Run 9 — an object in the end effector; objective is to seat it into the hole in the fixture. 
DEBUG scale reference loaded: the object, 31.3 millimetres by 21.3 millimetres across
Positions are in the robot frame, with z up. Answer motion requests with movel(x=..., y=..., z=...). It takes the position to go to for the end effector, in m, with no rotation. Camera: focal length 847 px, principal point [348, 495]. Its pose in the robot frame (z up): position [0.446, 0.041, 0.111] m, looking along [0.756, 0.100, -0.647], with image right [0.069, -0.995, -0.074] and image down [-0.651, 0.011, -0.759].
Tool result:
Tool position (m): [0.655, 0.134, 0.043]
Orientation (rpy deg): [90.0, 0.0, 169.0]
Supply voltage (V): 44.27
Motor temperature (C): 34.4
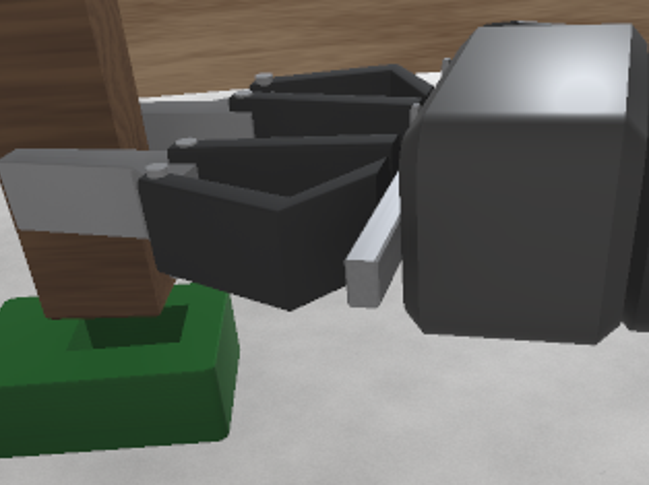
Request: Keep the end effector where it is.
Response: movel(x=0.655, y=0.134, z=0.043)
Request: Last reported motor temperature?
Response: 34.4 C
